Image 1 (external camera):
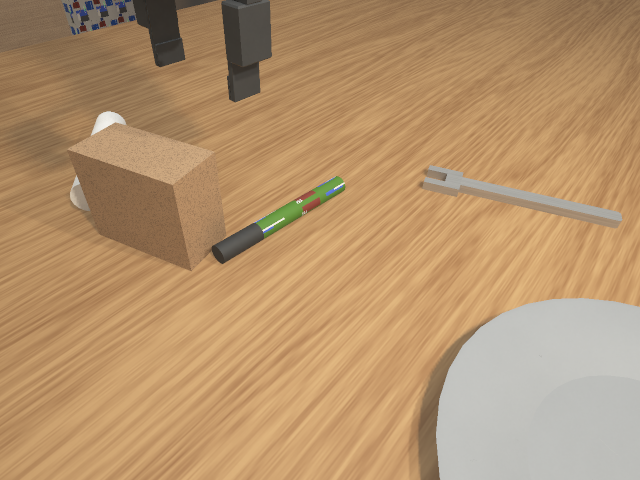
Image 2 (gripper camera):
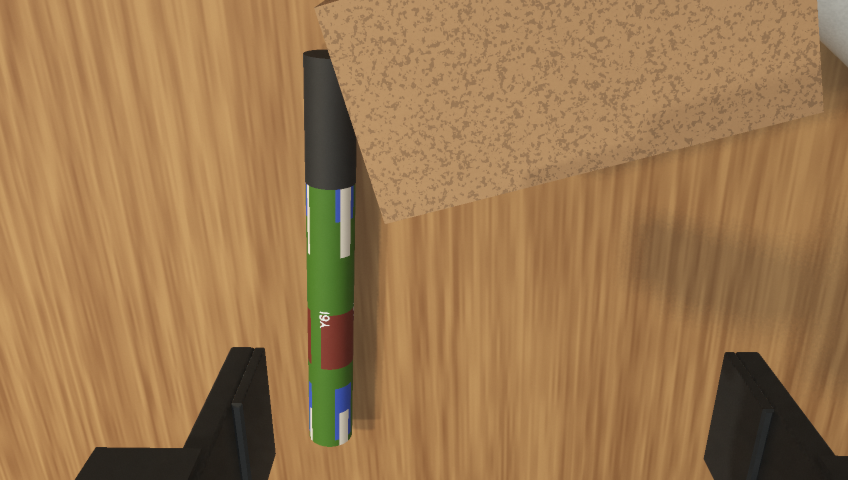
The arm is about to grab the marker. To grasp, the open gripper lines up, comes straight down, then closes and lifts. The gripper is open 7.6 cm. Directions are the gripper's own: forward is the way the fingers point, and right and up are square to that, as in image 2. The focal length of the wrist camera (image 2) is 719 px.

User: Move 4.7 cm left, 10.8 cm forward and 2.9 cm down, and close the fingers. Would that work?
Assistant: No

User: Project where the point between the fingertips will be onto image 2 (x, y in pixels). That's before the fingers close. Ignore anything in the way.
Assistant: (319, 271)

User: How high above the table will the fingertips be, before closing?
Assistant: 1.6 cm

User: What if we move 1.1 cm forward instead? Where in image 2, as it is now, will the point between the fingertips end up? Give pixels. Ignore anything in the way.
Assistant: (486, 367)

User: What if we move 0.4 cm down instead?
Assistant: (490, 423)

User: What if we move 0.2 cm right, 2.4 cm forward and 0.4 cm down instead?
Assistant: (493, 349)
